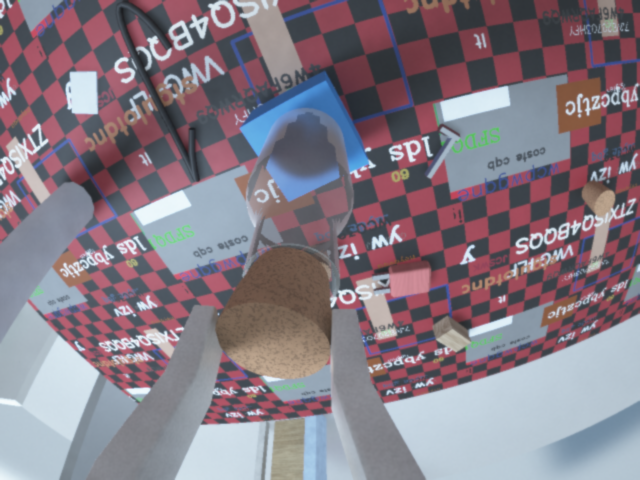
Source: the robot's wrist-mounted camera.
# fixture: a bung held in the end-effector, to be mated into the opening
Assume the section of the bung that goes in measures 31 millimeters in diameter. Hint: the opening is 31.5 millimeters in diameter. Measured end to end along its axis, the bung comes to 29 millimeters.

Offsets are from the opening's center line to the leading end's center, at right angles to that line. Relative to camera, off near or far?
Near

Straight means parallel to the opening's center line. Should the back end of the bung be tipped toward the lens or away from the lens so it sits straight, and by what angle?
Away from the lens, 2°

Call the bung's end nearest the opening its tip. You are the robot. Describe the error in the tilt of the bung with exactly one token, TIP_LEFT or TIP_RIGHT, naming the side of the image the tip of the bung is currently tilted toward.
TIP_RIGHT
